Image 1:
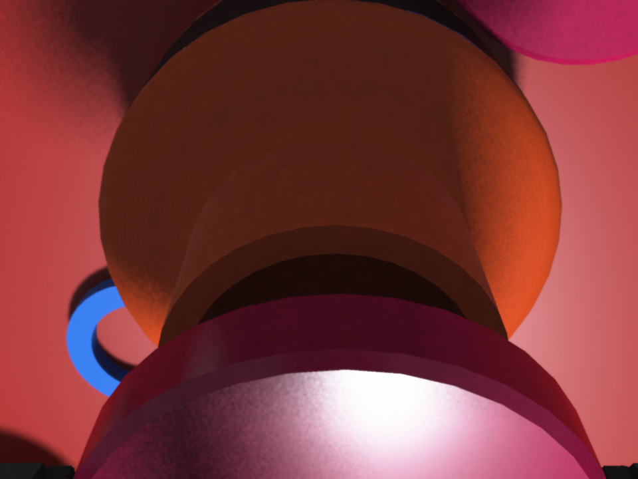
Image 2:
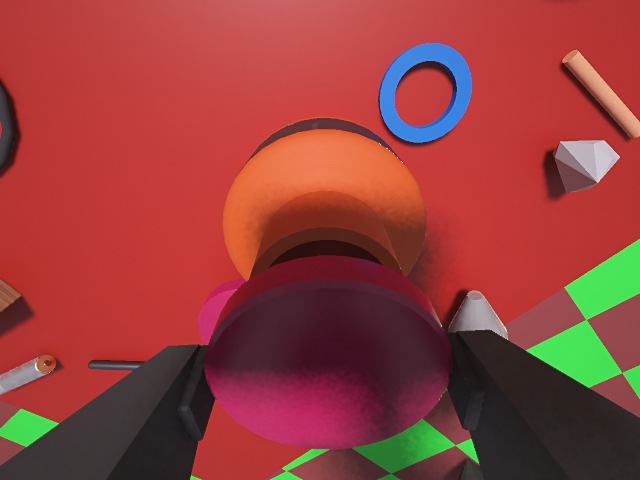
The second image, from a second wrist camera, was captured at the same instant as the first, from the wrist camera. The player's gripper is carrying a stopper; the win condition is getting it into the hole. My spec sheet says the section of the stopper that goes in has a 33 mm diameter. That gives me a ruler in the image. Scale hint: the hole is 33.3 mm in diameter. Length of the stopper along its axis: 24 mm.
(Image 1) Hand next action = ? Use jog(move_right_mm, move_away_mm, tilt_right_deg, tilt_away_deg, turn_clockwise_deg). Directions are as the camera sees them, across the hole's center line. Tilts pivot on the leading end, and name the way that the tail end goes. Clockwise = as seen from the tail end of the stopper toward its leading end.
jog(-0.1, 0.0, 0, 0, 0)
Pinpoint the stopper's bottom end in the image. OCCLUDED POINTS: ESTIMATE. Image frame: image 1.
[334, 390]
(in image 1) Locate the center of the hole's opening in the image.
[333, 381]
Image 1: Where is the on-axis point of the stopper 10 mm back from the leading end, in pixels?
[335, 458]
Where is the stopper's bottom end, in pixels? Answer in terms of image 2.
[326, 301]
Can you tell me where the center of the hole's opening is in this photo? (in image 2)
[326, 296]
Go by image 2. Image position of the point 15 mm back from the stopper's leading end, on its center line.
[327, 347]
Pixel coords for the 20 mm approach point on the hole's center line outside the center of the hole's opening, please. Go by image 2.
[328, 360]
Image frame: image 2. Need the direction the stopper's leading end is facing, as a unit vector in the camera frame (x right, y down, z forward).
[0.00, -0.48, 0.88]
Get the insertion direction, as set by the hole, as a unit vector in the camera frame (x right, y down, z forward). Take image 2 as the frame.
[0.00, -0.48, 0.88]
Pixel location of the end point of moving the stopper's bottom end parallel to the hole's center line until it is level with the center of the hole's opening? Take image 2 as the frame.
[326, 297]
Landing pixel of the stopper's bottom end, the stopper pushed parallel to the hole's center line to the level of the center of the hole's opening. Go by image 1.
[333, 381]
